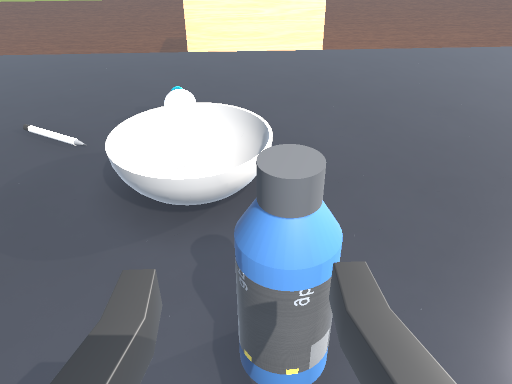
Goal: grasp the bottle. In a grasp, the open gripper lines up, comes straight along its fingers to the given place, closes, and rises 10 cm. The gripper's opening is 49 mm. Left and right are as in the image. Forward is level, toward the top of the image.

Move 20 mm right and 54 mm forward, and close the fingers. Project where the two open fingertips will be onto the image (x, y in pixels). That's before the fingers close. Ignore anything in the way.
(237, 183) and (363, 179)

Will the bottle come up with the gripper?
No

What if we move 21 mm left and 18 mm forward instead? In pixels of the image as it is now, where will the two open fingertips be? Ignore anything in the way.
(103, 246) and (257, 241)

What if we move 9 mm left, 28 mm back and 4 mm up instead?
(93, 365) and (308, 356)
